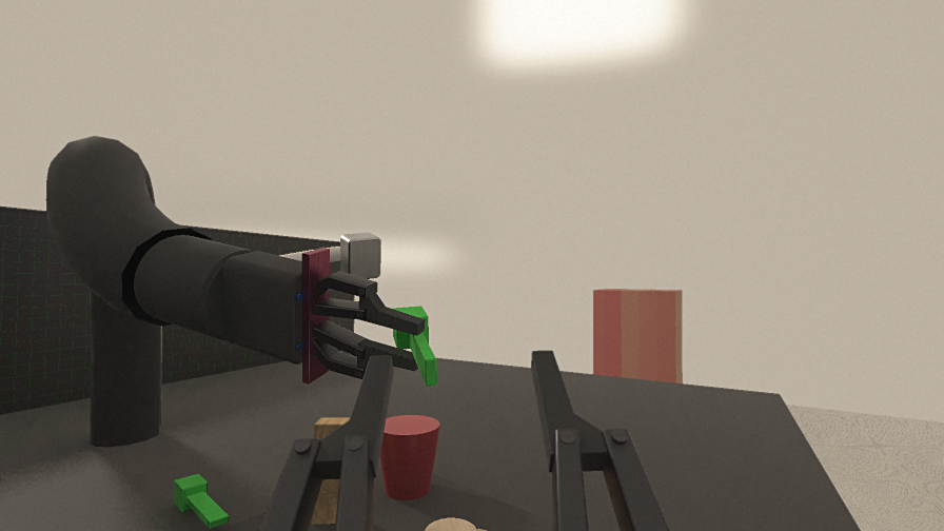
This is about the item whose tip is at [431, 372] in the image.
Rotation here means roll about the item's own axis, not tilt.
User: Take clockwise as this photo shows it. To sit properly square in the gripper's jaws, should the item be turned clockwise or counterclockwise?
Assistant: Clockwise

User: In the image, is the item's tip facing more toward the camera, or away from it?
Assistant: Toward

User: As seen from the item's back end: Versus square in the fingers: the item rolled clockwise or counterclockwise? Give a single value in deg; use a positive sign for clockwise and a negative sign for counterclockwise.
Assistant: +5

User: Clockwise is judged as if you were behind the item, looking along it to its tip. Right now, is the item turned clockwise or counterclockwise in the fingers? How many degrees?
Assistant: Clockwise, 5°
